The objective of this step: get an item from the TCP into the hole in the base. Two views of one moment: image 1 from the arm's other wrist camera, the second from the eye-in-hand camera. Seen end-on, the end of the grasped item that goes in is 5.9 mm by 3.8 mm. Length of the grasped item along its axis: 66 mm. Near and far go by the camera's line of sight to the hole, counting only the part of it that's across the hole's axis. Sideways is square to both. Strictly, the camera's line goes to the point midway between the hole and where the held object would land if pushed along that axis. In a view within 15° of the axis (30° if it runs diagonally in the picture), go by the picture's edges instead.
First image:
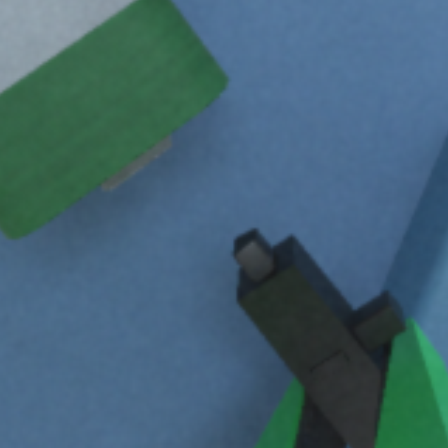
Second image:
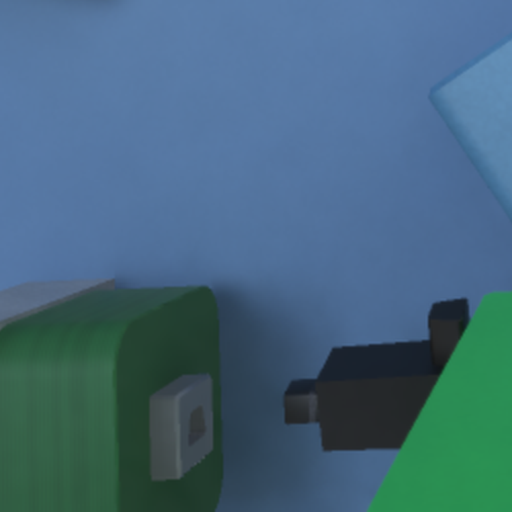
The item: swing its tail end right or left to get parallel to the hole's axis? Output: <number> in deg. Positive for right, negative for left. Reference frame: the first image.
-1
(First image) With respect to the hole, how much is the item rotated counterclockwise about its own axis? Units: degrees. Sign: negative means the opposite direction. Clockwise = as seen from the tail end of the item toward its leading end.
14
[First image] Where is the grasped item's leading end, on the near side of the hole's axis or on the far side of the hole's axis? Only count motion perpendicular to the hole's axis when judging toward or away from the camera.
Near side
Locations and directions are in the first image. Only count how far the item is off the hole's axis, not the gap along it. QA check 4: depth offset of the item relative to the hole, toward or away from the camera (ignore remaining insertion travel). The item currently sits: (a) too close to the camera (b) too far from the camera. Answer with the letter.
a
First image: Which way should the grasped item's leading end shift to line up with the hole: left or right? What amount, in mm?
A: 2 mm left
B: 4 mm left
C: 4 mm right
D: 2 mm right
B
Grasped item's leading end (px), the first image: (244, 240)
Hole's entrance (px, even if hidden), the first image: (137, 159)
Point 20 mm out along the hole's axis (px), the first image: (223, 267)
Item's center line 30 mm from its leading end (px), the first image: (368, 396)
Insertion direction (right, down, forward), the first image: [-0.52, -0.79, -0.31]
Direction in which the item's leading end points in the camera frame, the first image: [-0.52, -0.79, -0.32]
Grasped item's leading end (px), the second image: (289, 400)
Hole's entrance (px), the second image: (196, 424)
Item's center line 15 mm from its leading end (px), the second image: (409, 393)
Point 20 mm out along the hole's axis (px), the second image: (347, 418)
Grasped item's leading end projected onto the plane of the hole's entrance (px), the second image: (167, 405)
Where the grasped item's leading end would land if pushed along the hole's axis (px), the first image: (175, 151)
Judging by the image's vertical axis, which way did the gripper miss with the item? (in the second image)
Up
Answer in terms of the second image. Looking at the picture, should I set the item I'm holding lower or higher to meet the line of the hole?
lower
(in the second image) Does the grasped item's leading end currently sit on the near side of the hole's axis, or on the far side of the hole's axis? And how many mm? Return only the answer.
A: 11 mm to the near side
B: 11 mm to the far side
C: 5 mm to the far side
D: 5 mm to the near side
A
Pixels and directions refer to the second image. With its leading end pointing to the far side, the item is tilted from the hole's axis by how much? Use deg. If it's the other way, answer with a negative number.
0
